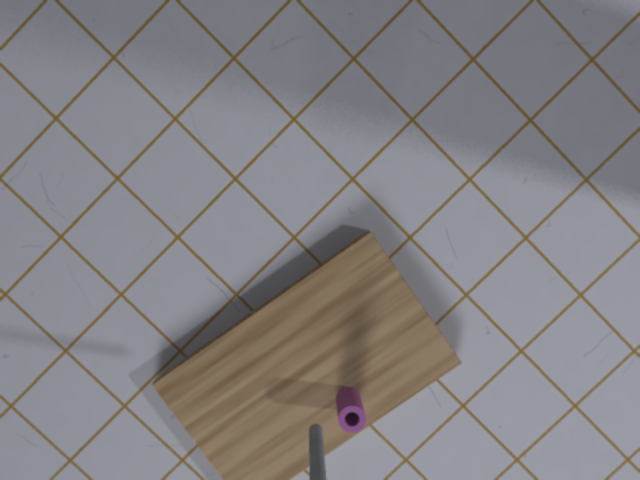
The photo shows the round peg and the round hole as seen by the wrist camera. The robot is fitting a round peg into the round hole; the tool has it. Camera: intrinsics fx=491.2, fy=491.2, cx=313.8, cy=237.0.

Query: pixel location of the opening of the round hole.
[352, 419]

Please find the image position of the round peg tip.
[315, 430]

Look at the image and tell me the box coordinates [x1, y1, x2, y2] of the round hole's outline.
[344, 412, 359, 426]

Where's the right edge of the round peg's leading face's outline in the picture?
[322, 429]

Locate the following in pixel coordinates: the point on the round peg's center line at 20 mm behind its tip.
[317, 464]

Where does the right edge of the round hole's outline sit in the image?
[359, 418]

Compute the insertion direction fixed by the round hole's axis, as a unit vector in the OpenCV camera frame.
[-0.01, -0.08, 1.00]

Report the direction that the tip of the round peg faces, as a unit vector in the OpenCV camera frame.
[-0.02, -0.05, 1.00]

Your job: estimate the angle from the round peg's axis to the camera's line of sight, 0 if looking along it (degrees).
24.1°

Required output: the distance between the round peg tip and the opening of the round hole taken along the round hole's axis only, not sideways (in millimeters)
20 mm

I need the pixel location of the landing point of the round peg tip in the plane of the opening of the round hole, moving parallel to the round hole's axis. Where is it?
[315, 401]

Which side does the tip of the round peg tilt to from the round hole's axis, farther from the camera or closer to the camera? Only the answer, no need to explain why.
Farther

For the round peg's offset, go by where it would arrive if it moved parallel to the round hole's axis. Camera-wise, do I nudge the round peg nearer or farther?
farther
